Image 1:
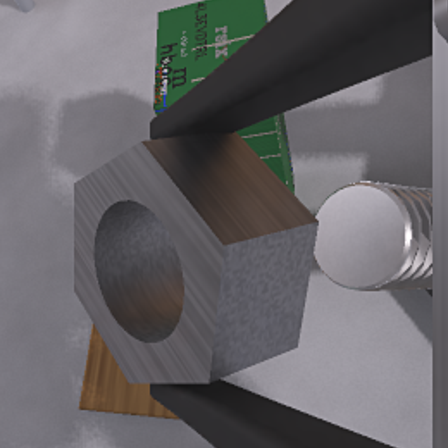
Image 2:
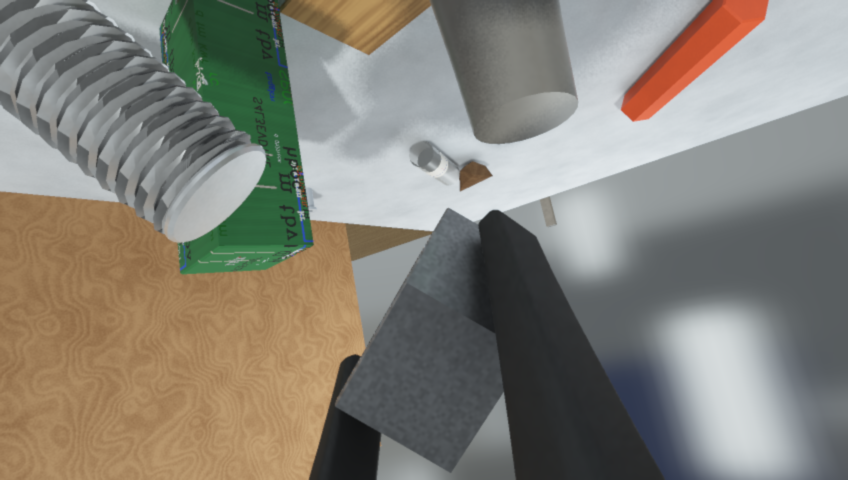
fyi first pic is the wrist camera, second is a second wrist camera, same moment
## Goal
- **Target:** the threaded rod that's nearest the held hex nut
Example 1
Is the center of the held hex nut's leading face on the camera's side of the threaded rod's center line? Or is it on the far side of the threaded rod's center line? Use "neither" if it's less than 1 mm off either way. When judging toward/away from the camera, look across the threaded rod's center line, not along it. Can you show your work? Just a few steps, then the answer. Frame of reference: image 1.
Image 1: leading end at (222, 249), threaded rod at (355, 236)
Image 2: leading end at (389, 307), threaded rod at (223, 196)
Let g be the gap along the axis, d the offset away from image 1's camera, and s the offset downward in image 1
s ≈ 3.1 mm
In image 1 it looks 22.2 mm out along the axis: 0.56 g + 0.83 d - 0.02 s = 22.2
In image 2 it looks 34.7 mm out along the axis: 0.95 g + 0.25 d - 0.2 s = 34.7
Solving: g = 36.6 mm, d = 2.1 mm
Answer: far side

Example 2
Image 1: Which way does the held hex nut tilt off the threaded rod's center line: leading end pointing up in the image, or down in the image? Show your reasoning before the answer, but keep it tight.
Leading end at (222, 249)
20 mm back along its center line: (136, 271)
If it were straight, that would be at (135, 248)
The difference has a component of 23.2 px down in the image
At about 5.91 px/mm, that's 23.2 / 5.91 = 3.9 mm
Its tail end leans asin(3.9 / 20) = 11° that way, so its leading end points up in the image
Answer: up
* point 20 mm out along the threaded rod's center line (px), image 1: (292, 234)
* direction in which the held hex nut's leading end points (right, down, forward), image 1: [0.85, -0.20, 0.49]
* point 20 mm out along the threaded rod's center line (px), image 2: (308, 266)
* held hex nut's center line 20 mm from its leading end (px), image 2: (479, 359)
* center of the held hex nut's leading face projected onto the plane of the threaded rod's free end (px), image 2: (237, 181)
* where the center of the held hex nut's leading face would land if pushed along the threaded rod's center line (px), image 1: (345, 250)

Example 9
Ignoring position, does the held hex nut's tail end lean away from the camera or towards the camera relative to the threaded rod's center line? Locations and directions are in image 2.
towards
